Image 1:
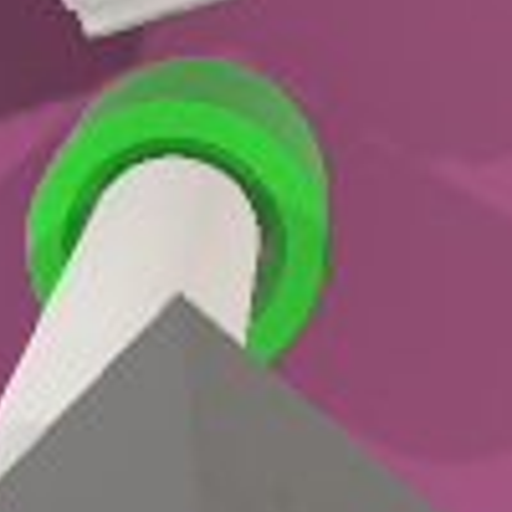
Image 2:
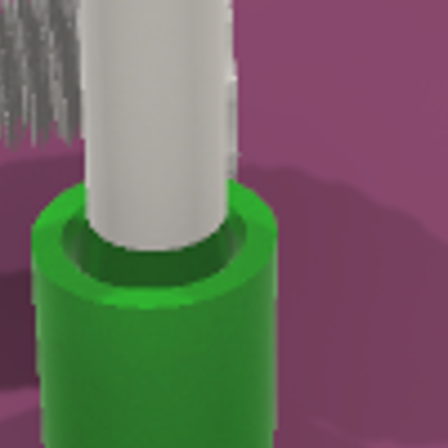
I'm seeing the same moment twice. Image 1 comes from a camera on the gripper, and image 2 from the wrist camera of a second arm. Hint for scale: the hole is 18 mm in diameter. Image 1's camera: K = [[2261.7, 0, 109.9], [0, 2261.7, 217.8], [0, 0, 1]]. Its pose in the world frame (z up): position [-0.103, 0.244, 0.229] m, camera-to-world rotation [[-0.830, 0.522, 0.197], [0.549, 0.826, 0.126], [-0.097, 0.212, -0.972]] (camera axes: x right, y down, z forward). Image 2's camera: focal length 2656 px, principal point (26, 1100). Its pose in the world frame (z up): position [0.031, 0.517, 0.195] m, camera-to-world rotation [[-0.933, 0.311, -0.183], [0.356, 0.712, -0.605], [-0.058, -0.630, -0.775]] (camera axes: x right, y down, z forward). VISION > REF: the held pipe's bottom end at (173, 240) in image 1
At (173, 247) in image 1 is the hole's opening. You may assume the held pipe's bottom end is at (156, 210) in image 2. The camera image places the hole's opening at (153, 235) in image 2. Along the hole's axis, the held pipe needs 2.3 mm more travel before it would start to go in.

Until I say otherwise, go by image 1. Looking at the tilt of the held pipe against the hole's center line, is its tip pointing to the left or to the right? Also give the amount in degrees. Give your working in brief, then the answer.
Tip at (173, 240)
20 mm back along its center line: (157, 294)
If it were straight, that would be at (156, 294)
The difference has a component of 0.2 px to the right
At about 12.2 px/mm, that's 0.2 / 12.2 = 0.0 mm
Its tail end leans asin(0.0 / 20) = 0° that way
Final answer: 0 degrees
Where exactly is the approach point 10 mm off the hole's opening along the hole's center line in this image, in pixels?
(165, 273)
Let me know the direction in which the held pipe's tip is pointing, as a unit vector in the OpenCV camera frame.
[0.10, -0.21, 0.97]
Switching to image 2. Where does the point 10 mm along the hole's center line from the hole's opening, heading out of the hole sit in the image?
(151, 153)
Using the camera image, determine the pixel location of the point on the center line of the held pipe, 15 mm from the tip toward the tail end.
(153, 84)
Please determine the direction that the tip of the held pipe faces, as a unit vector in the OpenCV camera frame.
[0.06, 0.63, 0.78]
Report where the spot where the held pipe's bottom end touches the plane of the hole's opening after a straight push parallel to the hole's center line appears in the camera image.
(157, 229)
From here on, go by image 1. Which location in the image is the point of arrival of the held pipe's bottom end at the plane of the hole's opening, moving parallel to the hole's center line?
(175, 234)
